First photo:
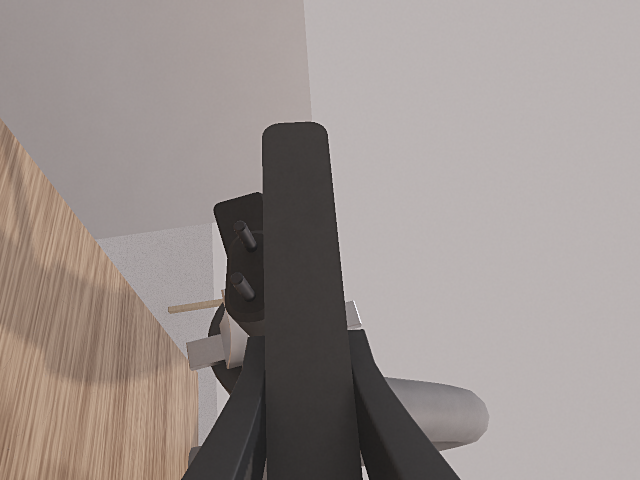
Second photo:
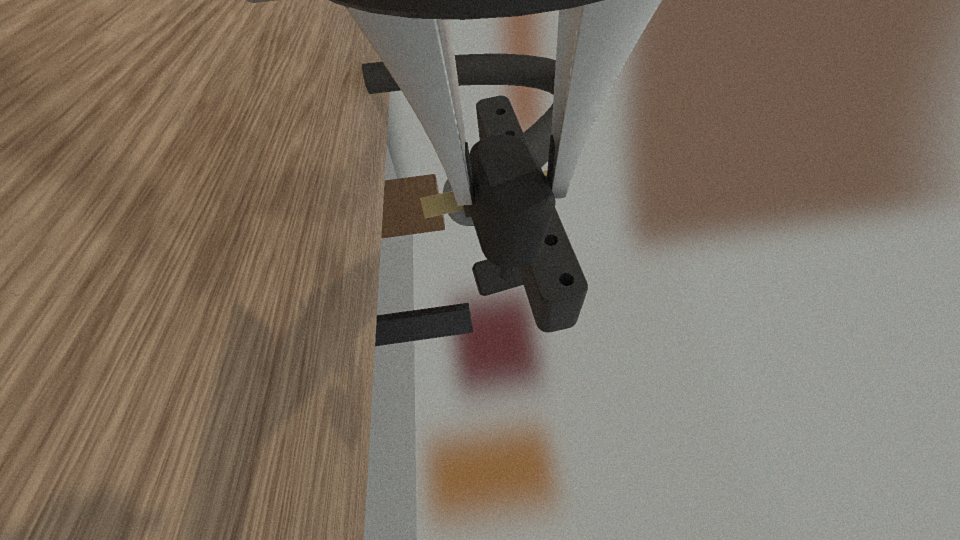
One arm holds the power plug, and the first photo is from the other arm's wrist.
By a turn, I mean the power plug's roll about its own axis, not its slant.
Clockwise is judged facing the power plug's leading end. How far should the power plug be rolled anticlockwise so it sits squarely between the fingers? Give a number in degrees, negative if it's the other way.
14
